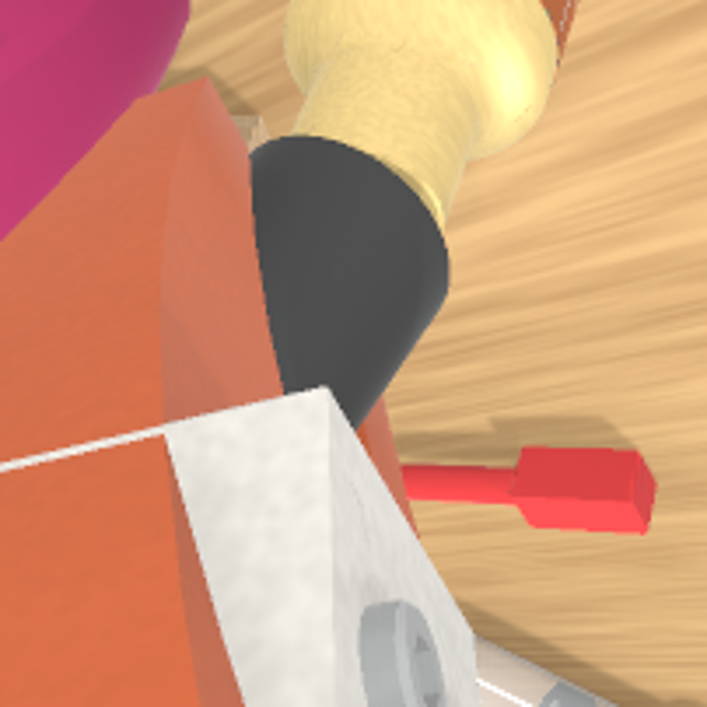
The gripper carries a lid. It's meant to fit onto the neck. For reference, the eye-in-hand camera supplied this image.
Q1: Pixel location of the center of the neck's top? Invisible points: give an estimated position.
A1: (355, 206)

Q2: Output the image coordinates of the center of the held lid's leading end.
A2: (339, 236)

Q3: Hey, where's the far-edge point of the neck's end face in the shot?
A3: (336, 253)

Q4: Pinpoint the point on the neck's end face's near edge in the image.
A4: (376, 153)

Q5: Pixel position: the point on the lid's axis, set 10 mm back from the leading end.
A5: (273, 318)

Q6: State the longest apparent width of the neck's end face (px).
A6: 179

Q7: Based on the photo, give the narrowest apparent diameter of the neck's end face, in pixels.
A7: 108

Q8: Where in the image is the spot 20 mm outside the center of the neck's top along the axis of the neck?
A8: (268, 423)

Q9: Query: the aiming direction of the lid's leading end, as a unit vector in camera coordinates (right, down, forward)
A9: [0.52, -0.56, 0.64]

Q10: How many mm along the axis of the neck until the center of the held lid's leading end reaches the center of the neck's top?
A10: 3.2 mm

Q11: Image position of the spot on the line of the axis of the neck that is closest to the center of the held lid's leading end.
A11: (342, 237)

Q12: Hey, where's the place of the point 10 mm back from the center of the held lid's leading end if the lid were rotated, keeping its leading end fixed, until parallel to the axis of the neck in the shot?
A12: (296, 342)

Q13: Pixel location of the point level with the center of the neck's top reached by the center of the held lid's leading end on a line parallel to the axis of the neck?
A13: (351, 205)

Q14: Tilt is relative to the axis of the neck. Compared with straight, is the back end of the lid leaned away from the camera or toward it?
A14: Toward the camera

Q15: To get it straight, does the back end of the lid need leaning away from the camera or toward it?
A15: Away from the camera

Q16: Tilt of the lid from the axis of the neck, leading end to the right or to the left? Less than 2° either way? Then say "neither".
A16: Right

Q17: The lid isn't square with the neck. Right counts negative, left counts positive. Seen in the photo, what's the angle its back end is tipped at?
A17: 12°
